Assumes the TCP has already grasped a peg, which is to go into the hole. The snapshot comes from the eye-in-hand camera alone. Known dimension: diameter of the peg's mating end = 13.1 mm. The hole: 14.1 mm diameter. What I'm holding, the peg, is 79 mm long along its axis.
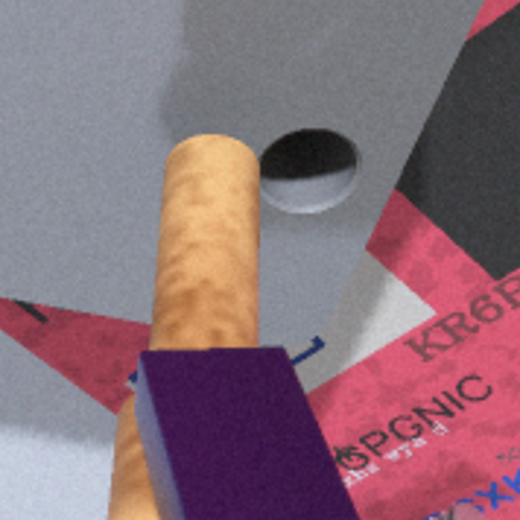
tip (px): (211, 169)
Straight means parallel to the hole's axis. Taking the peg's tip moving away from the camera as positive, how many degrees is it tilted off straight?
-5°
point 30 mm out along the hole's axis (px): (346, 305)
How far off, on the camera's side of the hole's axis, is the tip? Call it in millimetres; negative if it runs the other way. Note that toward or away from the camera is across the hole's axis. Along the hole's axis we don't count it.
+11
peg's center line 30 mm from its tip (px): (204, 330)
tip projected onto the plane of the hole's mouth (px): (205, 133)
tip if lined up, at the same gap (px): (318, 208)
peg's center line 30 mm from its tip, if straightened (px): (238, 310)
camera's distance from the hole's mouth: 20.6 cm
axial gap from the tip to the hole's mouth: 9 mm
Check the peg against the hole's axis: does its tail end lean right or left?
left
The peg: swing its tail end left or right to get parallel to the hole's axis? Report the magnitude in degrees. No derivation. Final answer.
right, 9°
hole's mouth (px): (308, 171)
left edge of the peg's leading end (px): (165, 175)
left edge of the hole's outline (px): (260, 182)
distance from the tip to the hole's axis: 17 mm
